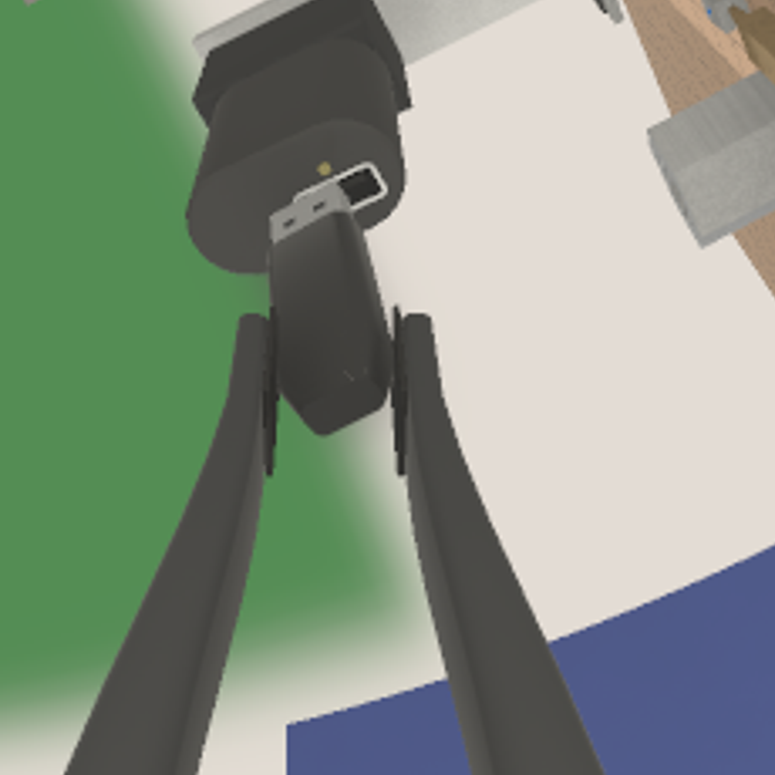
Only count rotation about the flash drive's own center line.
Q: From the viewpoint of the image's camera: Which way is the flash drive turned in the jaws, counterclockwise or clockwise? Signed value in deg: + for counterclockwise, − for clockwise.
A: 30
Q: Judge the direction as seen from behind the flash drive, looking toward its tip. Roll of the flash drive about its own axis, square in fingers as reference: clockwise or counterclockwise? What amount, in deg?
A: 30° counterclockwise
